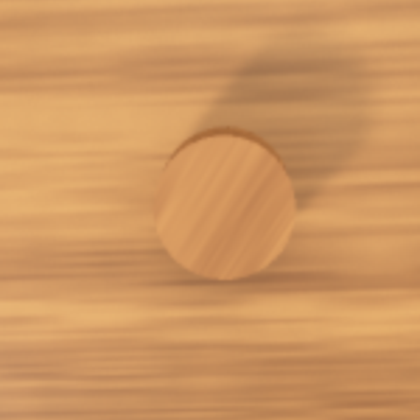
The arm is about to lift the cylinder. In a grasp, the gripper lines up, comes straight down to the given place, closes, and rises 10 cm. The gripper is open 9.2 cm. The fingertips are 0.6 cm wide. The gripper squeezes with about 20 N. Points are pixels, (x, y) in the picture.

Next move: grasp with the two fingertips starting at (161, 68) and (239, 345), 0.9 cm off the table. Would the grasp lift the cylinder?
Yes.
